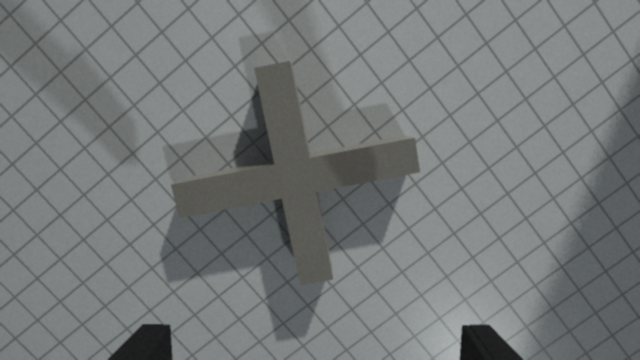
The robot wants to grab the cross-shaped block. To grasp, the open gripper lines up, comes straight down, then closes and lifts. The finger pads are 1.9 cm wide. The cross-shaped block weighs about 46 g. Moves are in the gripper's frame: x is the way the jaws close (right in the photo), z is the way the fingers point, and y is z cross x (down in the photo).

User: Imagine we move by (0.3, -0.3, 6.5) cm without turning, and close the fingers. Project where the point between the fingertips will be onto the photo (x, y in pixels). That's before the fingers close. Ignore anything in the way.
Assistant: (322, 261)

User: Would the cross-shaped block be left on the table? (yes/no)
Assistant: no

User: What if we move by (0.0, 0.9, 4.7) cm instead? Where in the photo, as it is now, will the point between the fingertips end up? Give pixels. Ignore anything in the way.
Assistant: (315, 305)

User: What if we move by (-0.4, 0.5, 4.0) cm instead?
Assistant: (305, 304)

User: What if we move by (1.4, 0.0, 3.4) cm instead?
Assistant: (352, 300)

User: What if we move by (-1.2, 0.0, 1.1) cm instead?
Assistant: (278, 334)

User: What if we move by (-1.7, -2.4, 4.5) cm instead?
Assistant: (273, 228)

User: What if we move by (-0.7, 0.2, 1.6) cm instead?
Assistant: (296, 330)

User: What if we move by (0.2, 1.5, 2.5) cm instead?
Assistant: (320, 351)
